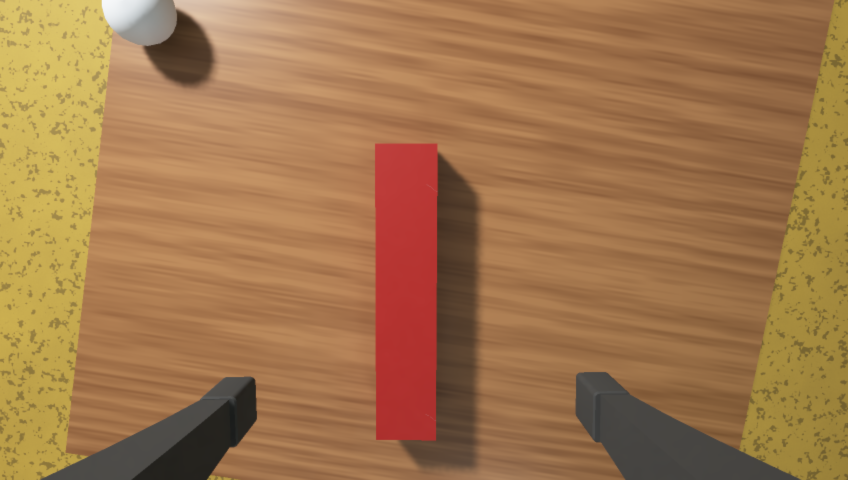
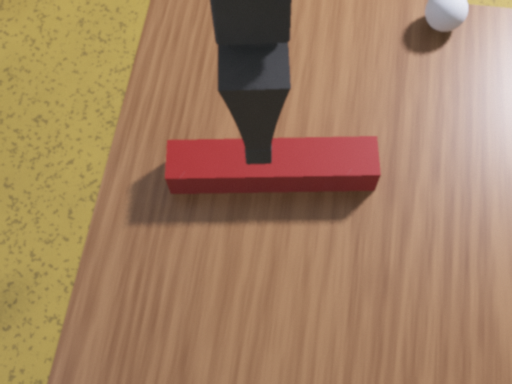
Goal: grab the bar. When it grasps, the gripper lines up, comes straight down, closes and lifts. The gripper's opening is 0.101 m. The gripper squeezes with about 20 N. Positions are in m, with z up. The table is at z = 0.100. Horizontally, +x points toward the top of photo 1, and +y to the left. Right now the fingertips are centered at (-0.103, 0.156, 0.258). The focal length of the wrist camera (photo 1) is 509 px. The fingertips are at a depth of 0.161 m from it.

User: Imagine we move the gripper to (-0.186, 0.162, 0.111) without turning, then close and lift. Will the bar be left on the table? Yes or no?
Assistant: Yes

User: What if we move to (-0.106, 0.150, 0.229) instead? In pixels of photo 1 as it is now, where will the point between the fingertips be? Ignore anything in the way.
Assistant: (433, 374)

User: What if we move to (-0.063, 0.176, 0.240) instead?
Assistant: (359, 264)

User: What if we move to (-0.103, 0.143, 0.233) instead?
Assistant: (453, 371)

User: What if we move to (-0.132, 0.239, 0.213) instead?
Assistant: (215, 423)

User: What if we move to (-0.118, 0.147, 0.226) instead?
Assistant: (440, 403)

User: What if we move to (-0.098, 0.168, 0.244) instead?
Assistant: (381, 368)

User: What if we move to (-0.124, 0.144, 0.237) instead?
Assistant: (450, 430)
